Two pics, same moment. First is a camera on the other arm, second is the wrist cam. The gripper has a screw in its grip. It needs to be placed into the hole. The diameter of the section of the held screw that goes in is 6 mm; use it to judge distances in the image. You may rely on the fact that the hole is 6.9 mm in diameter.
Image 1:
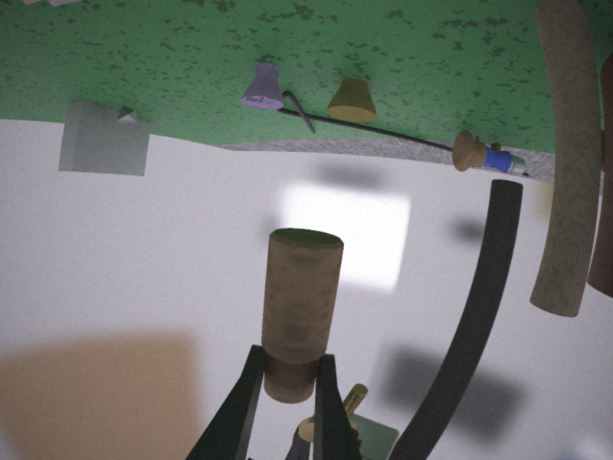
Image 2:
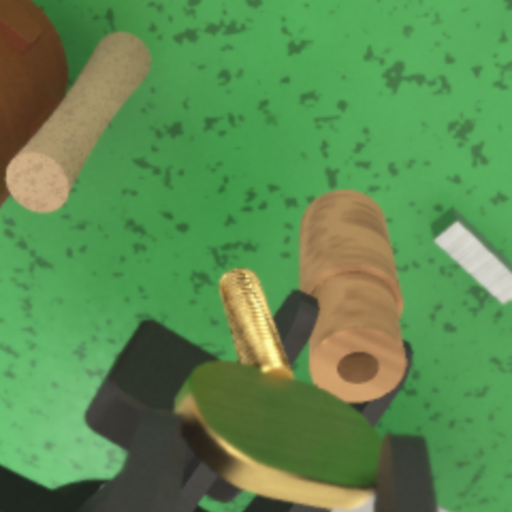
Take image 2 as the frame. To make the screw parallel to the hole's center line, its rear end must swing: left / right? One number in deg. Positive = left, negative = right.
+13
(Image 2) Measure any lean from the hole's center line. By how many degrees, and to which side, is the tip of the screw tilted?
13° to the left
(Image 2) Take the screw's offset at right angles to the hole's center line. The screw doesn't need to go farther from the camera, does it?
Yes, it does.
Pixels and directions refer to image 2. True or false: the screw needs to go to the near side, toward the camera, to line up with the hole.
False
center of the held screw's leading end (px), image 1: (361, 388)
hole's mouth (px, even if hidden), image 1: (288, 387)
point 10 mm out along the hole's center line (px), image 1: (286, 407)
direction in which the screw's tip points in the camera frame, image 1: [0.32, -0.90, -0.28]
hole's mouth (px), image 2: (358, 368)
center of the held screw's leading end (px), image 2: (238, 283)
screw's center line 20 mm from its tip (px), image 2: (265, 369)
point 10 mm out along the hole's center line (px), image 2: (362, 407)
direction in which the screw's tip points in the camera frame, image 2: [-0.23, -0.32, 0.92]
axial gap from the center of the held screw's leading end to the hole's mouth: 5.5 mm
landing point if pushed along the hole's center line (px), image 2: (241, 264)
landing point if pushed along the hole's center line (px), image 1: (364, 378)
